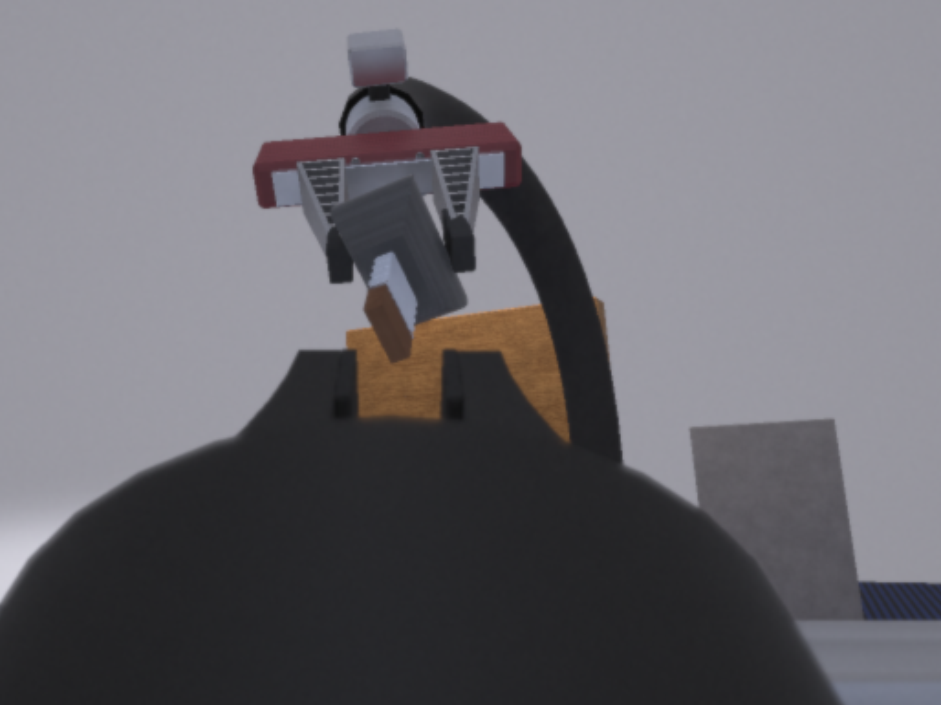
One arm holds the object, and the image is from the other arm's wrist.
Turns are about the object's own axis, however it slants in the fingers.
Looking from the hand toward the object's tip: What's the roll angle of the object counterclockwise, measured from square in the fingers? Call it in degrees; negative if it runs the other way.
-19.9
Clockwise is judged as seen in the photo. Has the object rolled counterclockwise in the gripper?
yes
